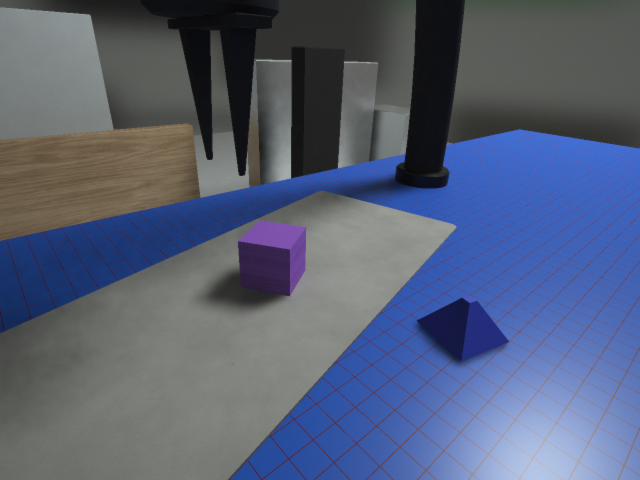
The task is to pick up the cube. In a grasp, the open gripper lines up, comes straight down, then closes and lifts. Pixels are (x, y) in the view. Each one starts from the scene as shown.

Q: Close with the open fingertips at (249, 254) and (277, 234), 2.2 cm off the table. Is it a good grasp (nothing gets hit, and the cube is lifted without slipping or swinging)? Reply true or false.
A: false

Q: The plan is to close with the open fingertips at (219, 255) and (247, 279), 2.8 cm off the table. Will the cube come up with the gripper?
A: No.

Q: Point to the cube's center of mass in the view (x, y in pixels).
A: (274, 256)
